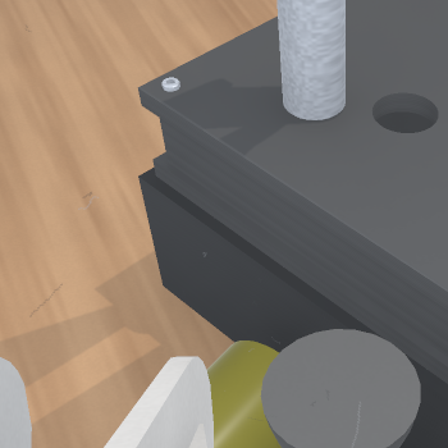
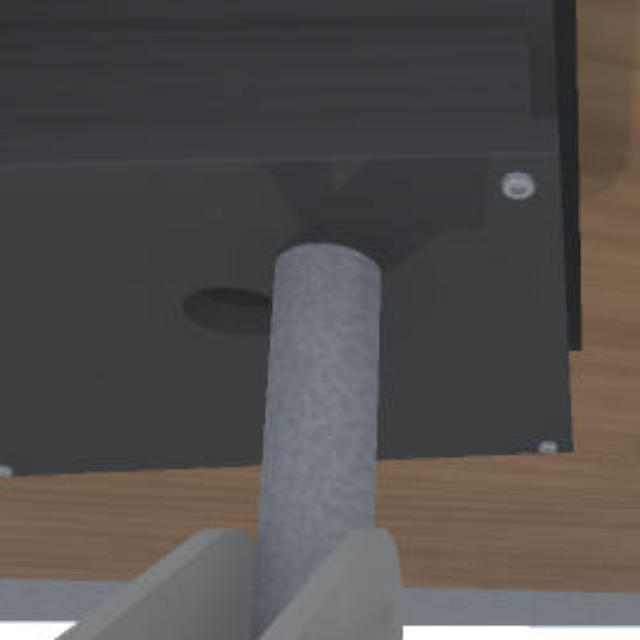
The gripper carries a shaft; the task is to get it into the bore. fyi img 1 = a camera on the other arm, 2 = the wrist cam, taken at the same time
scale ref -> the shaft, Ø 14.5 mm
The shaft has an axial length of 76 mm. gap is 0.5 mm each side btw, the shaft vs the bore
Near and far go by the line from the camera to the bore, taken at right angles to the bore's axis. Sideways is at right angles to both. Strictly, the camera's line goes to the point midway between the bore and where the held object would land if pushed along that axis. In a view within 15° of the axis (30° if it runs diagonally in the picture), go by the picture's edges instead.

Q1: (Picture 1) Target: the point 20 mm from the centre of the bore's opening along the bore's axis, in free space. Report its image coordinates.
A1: (410, 35)
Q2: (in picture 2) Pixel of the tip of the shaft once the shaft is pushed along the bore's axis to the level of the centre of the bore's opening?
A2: (329, 266)
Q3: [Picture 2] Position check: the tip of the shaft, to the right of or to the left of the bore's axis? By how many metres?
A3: right, 0.0125 m
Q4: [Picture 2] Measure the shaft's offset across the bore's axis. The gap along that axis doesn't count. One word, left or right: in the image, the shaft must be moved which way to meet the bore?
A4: left
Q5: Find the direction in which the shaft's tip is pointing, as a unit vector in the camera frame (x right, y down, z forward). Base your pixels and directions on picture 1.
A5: [-0.05, 0.66, 0.75]
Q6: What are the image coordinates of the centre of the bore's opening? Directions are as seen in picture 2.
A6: (236, 312)
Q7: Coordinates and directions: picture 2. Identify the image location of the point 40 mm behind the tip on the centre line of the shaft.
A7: (316, 534)
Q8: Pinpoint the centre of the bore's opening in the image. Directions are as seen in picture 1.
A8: (405, 112)
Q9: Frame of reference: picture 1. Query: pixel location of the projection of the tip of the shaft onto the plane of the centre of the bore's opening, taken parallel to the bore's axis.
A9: (314, 103)
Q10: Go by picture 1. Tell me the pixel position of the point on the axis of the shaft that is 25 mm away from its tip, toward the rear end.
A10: (311, 4)
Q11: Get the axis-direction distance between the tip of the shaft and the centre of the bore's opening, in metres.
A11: 0.0001 m
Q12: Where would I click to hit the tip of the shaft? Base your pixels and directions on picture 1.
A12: (314, 103)
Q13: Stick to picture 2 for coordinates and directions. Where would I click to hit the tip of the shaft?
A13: (329, 267)
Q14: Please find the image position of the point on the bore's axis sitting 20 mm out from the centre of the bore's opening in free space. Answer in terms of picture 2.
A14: (227, 432)
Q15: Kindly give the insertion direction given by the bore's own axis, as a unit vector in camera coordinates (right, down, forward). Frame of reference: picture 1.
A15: [-0.05, 0.66, 0.75]
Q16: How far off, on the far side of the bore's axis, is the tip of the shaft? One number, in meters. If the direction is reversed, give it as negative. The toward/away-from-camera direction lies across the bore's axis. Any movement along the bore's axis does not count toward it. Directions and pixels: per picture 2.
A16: -0.0173
